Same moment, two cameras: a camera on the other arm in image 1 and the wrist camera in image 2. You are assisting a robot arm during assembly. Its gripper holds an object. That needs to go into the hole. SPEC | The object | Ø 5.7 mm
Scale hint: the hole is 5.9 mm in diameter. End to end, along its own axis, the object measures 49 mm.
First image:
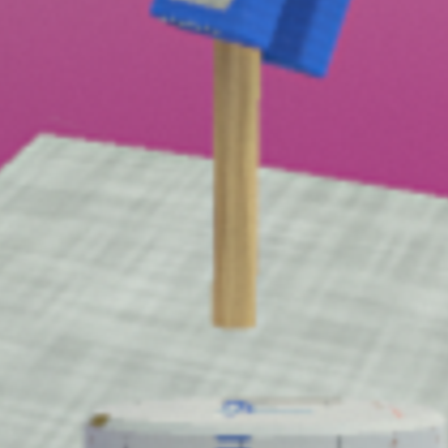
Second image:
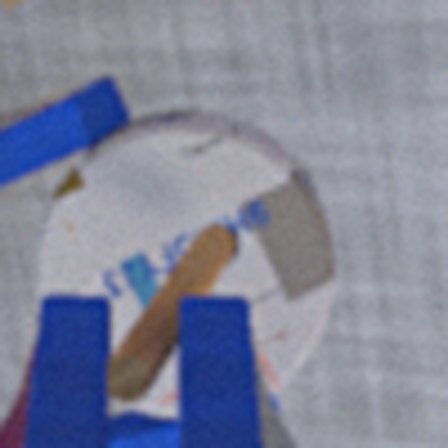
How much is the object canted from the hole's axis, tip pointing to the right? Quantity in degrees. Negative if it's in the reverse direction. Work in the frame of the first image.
-1
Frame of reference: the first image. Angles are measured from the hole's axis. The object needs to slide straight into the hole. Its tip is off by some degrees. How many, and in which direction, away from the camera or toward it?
11 degrees, away from the camera.
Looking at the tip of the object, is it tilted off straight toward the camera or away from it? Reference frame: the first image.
Away
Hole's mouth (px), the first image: [250, 405]
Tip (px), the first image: [234, 324]
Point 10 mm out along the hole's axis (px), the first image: [250, 326]
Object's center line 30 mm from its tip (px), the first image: [236, 87]
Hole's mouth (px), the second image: [218, 245]
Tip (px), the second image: [215, 244]
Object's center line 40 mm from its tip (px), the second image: [147, 348]
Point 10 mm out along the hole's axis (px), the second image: [216, 260]
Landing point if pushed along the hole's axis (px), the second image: [217, 229]
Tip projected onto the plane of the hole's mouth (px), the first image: [234, 404]
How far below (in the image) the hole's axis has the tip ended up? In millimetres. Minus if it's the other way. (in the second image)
-2.3
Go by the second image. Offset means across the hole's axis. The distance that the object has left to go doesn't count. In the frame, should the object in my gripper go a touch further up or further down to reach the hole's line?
down
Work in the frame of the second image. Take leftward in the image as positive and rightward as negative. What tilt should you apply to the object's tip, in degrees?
9°
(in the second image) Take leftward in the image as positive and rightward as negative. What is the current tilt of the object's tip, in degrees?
-9°
